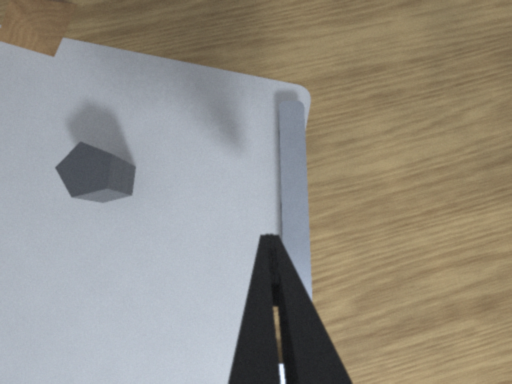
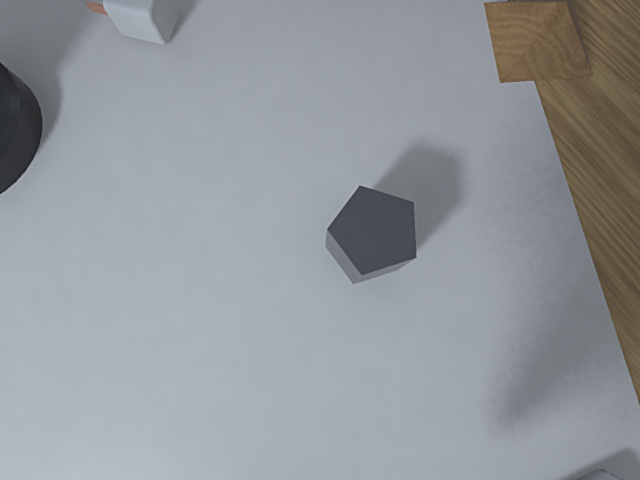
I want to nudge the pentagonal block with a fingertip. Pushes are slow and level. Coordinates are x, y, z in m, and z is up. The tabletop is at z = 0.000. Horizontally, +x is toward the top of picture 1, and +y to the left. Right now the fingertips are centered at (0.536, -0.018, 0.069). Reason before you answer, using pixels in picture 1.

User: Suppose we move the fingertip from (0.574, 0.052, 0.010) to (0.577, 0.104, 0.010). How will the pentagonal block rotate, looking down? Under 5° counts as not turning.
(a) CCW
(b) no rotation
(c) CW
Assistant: Center of mass: (100, 175)
Path: (178, 191) to (113, 187)
Looking along the push, its line passes 0.008 m left of the center of mass.
Pushing on the left turns it clockwise.
Answer: c
